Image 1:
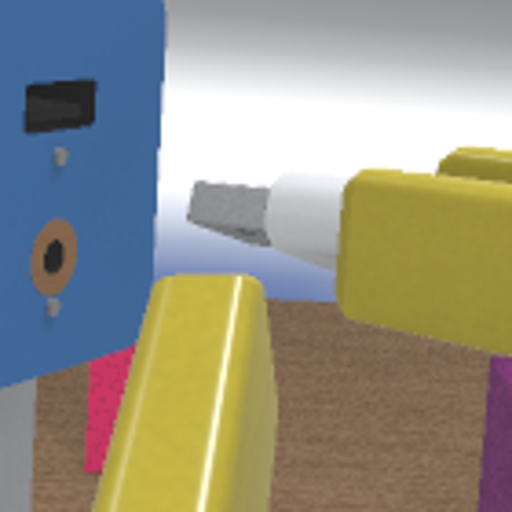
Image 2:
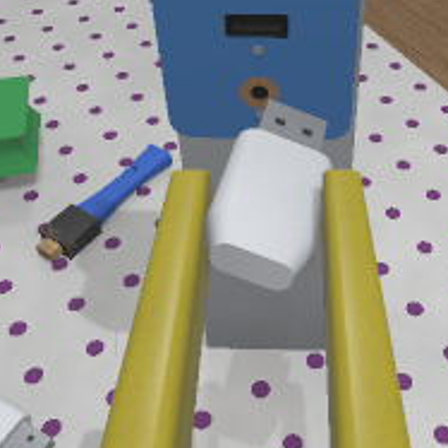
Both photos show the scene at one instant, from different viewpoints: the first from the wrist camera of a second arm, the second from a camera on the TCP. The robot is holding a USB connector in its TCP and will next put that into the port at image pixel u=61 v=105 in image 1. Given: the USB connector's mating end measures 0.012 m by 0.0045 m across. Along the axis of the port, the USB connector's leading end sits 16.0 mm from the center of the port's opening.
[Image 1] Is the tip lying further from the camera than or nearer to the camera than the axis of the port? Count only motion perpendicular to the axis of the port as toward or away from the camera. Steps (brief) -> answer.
Image 1: tip at [222, 213], port at [61, 105]
Image 2: tip at [294, 118], port at [256, 26]
Let g be the gap along the axis, d the offset away from image 1's camera, and s the offset downward in image 1
s ≈ 8.8 mm
In image 1 it looks 18.5 mm out along the axis: 0.82 g + 0.57 d - 0.01 s = 18.5
In image 2 it looks 9.3 mm across the axis (right is positive): 1.0 d - 0.04 s = 9.3
Solving: g = 16.0 mm, d = 9.7 mm
So: Further
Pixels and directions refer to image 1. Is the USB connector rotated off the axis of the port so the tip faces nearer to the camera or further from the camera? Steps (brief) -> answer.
If it were straight, the USB connector would be seen about 60° from end-on
It's seen about 51° from end-on
Its tail end leans 60 - 51 = 9° nearer to the camera, so its tip points further from the camera
So: Further
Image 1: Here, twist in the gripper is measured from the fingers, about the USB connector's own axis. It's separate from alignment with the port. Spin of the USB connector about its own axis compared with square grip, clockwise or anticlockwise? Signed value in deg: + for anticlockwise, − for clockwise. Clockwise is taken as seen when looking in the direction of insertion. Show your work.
Across its tip, its midline runs from [218, 233] to [227, 192]
Square in the fingers, that would run from [222, 233] to [222, 192]
So it's rolled about 19° clockwise
So: -19
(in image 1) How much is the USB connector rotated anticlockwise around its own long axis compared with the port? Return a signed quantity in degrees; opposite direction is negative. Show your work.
Across its tip, its midline runs from [218, 233] to [227, 192]
Matched to the port, that would run from [222, 233] to [222, 192]
So it's rolled about 19° clockwise
So: -19
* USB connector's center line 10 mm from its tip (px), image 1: [296, 220]
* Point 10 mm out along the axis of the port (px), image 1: [140, 117]
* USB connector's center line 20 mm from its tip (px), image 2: [275, 185]
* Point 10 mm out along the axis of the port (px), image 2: [253, 54]
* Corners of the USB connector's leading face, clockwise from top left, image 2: [269, 97], [328, 121], [319, 138], [262, 115]
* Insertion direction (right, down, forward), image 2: [0.03, -0.67, 0.74]
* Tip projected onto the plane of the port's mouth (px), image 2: [296, 69]
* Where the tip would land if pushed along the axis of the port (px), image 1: [98, 193]
